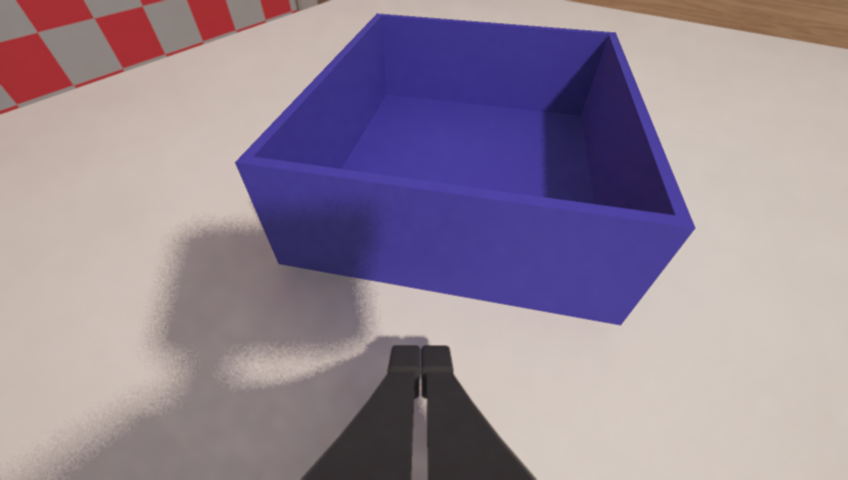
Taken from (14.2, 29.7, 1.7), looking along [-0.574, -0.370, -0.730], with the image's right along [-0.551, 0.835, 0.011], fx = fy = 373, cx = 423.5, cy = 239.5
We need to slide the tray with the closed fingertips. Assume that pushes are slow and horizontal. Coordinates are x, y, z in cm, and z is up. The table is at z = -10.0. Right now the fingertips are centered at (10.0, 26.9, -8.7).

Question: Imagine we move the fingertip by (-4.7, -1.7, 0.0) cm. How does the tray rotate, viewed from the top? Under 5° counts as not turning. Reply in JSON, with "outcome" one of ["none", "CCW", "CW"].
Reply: {"outcome": "none"}

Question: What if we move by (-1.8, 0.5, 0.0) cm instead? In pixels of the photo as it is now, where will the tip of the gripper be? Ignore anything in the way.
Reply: (464, 322)
